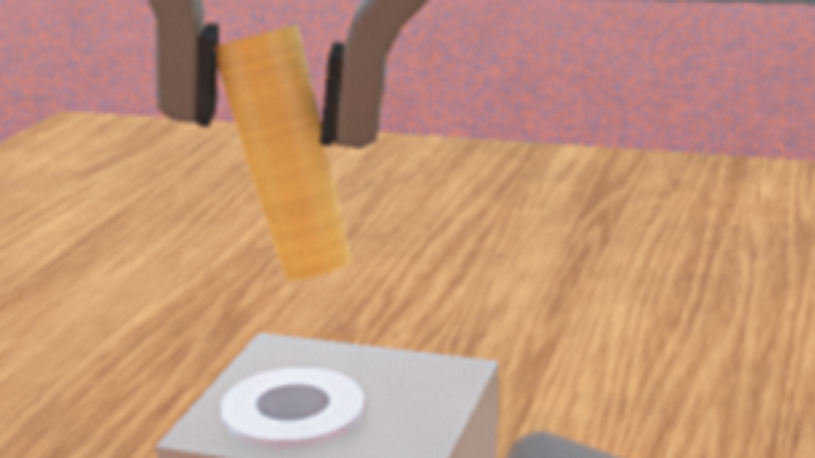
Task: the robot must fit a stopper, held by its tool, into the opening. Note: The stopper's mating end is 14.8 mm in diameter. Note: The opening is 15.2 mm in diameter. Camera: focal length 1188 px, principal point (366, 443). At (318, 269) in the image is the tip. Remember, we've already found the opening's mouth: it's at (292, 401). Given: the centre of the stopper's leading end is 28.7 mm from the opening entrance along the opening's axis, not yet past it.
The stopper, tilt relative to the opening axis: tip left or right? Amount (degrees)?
right, 10.8 deg

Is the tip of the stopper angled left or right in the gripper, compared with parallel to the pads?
right

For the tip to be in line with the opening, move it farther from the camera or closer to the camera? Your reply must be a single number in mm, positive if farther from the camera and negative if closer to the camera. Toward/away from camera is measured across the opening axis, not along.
1.3

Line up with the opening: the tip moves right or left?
left

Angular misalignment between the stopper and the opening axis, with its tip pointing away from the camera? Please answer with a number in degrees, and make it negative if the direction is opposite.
-13.2

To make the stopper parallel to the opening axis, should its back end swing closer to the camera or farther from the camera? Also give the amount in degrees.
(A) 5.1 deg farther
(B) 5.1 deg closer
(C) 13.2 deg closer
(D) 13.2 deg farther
C

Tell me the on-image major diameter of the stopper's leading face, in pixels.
68 px

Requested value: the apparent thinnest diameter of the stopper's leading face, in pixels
12 px

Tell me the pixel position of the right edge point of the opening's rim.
(330, 398)

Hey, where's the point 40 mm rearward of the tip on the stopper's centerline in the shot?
(259, 51)

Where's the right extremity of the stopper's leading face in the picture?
(351, 260)

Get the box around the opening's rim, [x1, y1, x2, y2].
[254, 383, 330, 421]

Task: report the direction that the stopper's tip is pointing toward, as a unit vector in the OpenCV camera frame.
[0.25, 0.91, 0.32]

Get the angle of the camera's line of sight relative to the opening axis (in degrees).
60.4 deg

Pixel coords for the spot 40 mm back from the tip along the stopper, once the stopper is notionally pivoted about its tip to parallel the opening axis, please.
(302, 50)

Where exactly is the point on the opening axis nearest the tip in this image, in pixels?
(280, 269)

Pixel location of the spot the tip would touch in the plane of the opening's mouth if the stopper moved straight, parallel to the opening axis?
(327, 402)
